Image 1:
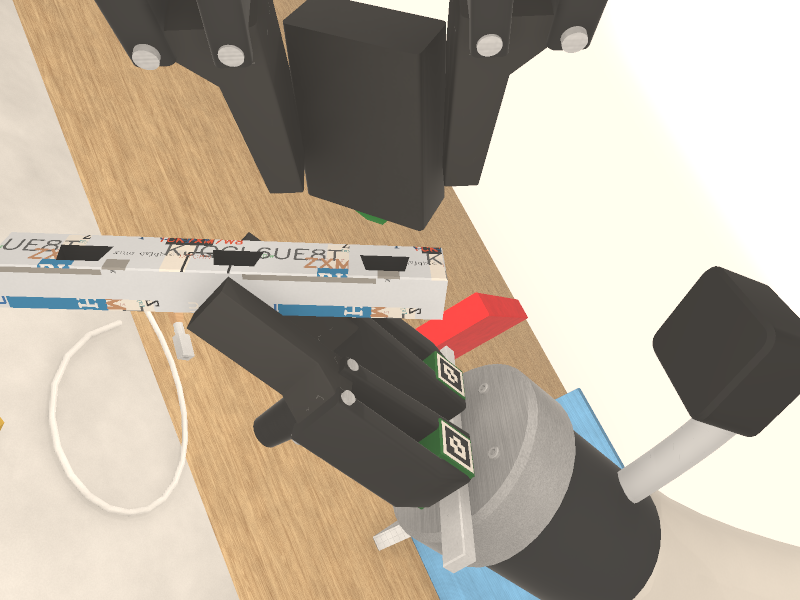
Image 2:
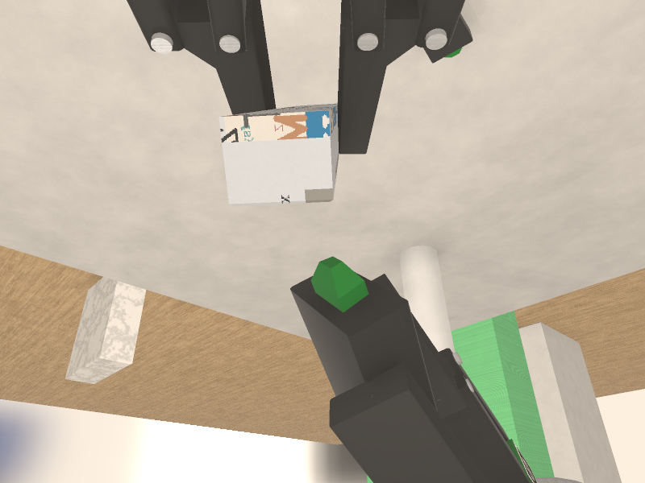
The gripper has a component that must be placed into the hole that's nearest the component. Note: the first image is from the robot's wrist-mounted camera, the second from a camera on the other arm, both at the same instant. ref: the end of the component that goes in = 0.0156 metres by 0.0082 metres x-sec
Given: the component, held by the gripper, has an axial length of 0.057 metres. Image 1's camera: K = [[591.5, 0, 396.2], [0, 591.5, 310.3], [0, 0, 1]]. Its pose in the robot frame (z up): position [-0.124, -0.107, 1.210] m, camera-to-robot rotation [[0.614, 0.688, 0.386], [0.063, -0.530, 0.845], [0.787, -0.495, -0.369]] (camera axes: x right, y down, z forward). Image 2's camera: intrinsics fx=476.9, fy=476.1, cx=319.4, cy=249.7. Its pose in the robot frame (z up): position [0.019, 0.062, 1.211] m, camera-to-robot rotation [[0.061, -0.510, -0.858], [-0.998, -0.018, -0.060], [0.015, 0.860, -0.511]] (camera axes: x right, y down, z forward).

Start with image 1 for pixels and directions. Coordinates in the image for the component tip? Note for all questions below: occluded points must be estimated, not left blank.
[377, 218]
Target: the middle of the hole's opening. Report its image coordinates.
[385, 263]
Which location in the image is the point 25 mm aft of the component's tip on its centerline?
[372, 147]
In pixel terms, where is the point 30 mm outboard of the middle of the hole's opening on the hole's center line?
[390, 175]
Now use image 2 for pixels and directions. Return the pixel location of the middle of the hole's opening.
[299, 185]
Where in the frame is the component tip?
[331, 261]
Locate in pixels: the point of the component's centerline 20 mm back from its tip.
[355, 330]
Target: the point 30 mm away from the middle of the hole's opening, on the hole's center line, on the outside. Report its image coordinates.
[308, 309]
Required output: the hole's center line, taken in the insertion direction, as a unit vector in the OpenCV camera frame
[-0.06, -0.95, -0.30]
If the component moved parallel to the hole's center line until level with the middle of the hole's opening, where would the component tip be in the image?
[327, 181]
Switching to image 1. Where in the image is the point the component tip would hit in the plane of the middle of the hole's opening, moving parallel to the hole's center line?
[374, 273]
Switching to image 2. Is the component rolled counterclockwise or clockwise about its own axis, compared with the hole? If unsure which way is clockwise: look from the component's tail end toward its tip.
clockwise
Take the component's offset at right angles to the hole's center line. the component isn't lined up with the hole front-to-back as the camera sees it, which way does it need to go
forward, toward the camera
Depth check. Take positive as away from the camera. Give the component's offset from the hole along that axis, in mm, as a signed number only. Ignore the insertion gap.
+3
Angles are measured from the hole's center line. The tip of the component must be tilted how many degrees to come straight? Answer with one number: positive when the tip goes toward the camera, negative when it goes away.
-4.6°
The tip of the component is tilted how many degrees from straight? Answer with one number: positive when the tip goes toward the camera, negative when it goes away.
+4.6°
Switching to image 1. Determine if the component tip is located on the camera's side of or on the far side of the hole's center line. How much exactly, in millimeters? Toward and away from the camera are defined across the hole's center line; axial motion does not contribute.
camera's side, 6 mm
